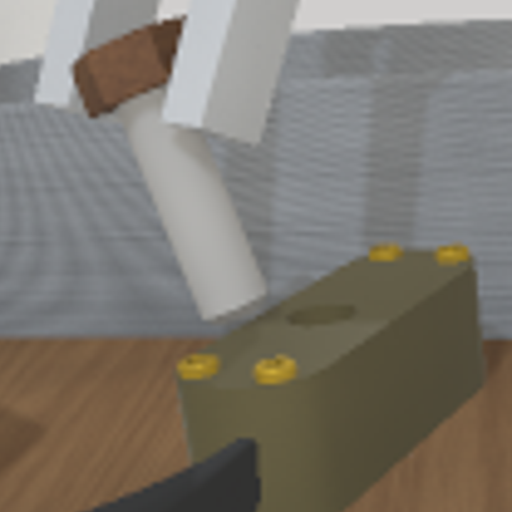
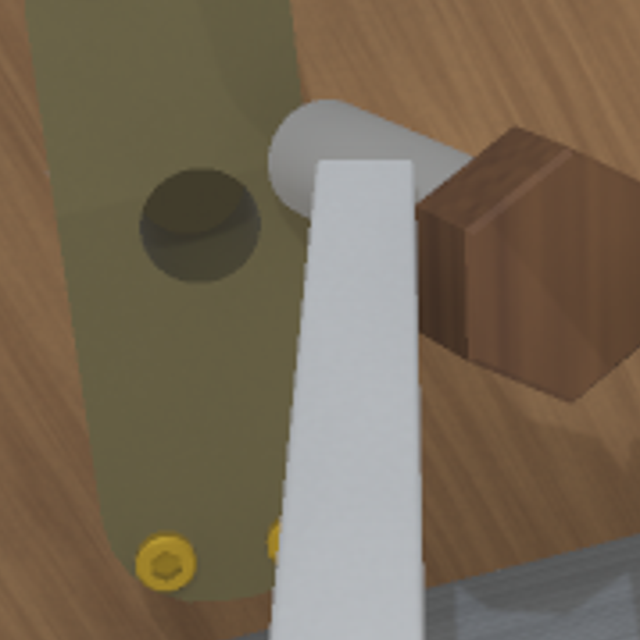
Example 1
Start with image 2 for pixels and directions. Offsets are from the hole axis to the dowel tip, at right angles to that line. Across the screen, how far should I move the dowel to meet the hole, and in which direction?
12.3 mm to the left
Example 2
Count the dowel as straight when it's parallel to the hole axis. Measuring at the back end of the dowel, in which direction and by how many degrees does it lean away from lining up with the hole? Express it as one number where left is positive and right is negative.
-17°
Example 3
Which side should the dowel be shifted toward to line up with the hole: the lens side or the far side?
the far side
